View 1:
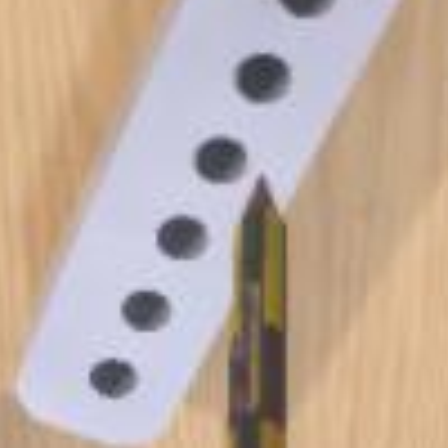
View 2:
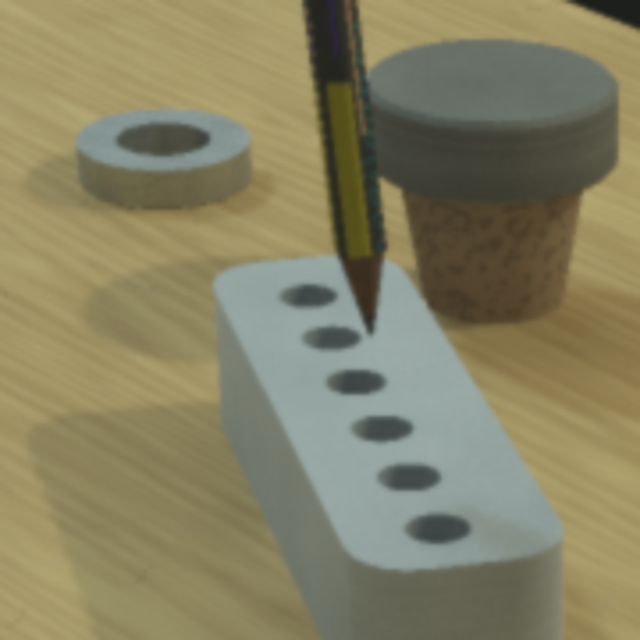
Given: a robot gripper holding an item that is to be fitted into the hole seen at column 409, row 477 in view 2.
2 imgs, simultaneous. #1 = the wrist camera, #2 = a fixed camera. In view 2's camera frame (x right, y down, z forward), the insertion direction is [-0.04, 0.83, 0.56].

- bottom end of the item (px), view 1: (261, 176)
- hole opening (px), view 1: (262, 78)
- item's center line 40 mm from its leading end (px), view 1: (257, 387)
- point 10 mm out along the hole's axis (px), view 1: (264, 106)
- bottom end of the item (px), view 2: (371, 334)
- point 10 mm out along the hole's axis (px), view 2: (407, 405)
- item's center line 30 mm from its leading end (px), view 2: (341, 96)
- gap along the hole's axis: 17 mm
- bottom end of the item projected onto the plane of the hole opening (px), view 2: (375, 455)
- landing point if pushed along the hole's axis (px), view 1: (259, 125)
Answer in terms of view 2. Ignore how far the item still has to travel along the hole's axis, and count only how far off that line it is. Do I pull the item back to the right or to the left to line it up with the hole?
right
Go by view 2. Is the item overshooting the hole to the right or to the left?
left
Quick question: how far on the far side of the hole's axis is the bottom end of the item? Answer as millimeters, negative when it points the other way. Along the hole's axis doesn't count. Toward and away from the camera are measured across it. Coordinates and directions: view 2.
7
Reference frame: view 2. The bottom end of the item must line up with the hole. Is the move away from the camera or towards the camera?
towards
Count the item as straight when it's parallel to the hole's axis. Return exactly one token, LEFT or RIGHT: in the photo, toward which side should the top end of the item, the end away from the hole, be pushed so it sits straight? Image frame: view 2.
RIGHT
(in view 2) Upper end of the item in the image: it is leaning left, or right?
left
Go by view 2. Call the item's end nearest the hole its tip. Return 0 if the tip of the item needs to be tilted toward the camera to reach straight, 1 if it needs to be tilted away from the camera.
1
